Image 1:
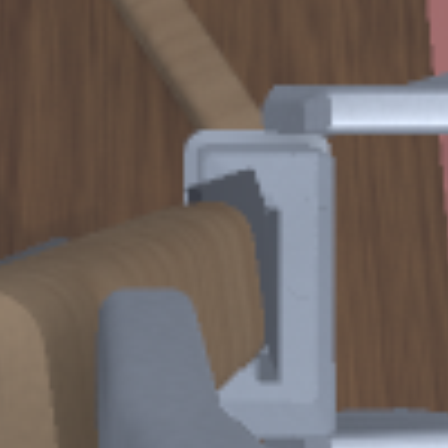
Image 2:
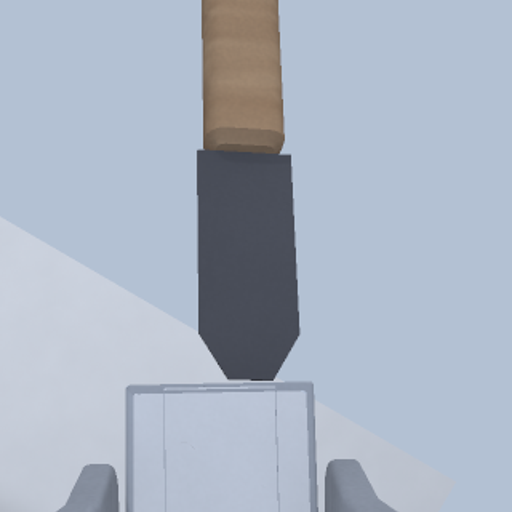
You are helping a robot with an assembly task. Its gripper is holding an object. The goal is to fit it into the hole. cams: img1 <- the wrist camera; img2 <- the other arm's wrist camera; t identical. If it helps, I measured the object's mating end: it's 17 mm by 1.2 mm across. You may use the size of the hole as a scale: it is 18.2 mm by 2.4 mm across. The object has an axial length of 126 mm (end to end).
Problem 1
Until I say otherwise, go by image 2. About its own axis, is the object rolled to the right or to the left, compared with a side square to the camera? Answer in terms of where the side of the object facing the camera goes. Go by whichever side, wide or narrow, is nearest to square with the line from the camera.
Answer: Right
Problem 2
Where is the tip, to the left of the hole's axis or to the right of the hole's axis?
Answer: Right
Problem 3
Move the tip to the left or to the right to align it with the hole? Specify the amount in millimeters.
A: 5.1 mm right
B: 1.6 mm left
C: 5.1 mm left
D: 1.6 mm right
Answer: C
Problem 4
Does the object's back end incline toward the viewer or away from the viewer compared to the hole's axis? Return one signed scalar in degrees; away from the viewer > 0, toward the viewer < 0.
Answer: 10
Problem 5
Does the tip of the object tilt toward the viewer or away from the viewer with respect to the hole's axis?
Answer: Toward
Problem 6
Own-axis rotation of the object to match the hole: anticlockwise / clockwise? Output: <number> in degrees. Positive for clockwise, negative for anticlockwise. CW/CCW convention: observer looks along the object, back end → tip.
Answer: 8
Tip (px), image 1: [269, 247]
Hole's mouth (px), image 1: [268, 295]
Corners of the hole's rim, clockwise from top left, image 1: [256, 207], [279, 208], [280, 384], [256, 383]
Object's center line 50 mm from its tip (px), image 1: [191, 293]
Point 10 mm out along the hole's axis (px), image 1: [272, 306]
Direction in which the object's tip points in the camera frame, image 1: [0.24, 0.03, 0.97]
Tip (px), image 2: [250, 379]
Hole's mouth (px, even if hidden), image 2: [219, 388]
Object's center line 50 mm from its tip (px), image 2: [242, 117]
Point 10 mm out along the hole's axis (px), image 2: [218, 328]
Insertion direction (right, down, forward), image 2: [0.02, 0.99, -0.14]
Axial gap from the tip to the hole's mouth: 1.2 mm
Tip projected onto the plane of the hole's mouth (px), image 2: [251, 387]
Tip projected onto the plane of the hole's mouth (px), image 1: [269, 246]
